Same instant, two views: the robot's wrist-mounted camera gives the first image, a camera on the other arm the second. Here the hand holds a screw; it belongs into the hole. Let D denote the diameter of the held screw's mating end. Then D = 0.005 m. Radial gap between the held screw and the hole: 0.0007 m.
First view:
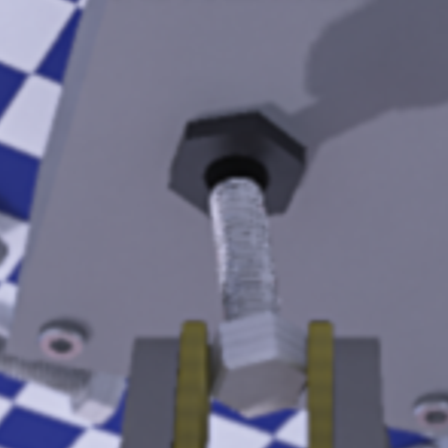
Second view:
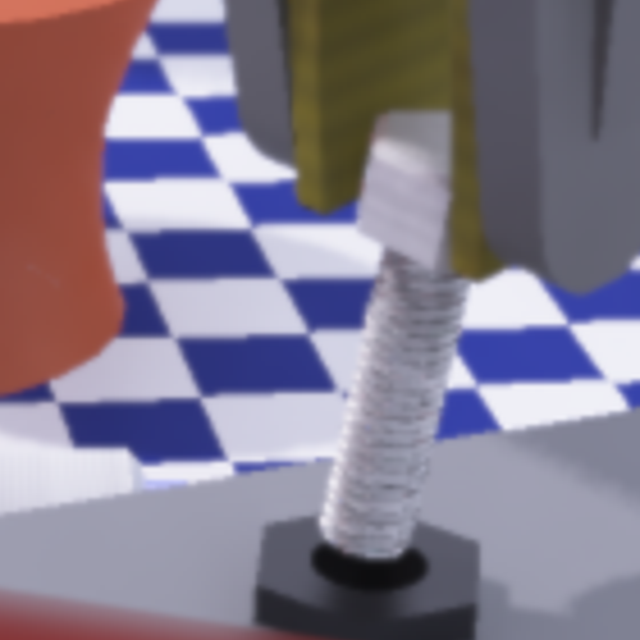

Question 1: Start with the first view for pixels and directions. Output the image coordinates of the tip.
x=236, y=197

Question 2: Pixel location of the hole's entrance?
x=236, y=177

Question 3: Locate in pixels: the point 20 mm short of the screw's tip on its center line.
x=258, y=363

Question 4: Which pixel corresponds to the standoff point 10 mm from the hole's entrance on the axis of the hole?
x=231, y=258

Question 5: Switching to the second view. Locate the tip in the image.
x=364, y=534

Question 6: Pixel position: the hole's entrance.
x=369, y=562

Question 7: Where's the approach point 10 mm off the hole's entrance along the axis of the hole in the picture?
x=383, y=392

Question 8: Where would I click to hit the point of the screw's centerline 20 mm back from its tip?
x=443, y=193

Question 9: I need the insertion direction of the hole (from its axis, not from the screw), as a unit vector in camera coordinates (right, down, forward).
[-0.08, 0.83, 0.55]

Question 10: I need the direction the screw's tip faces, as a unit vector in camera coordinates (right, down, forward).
[-0.20, 0.78, 0.60]

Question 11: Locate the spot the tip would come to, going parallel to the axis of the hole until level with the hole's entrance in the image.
x=362, y=566

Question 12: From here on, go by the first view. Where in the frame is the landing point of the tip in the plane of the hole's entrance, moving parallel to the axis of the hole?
x=237, y=182

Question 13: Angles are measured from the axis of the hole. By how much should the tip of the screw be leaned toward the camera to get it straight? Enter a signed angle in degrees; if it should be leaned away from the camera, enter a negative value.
2.7°

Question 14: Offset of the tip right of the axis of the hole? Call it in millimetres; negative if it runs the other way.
0.1

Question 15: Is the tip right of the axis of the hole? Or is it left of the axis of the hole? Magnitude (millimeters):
right, 0.1 mm

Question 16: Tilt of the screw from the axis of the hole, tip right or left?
left
